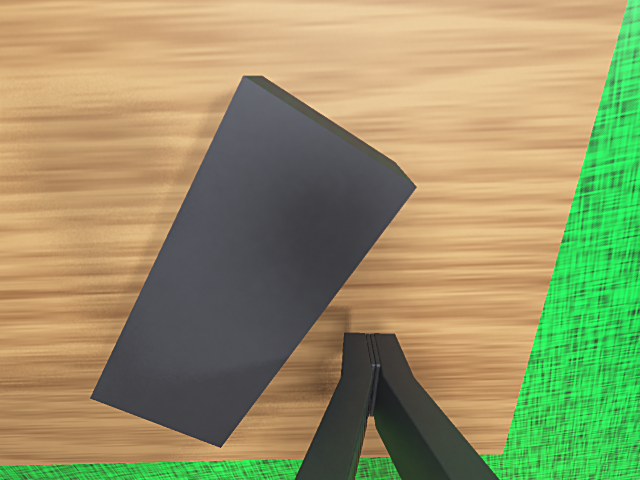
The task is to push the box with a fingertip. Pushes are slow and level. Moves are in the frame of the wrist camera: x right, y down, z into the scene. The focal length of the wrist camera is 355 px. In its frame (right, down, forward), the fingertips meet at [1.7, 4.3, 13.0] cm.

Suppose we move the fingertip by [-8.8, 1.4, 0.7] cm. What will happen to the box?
It slides, and turns clockwise by about 35° (seen from above).
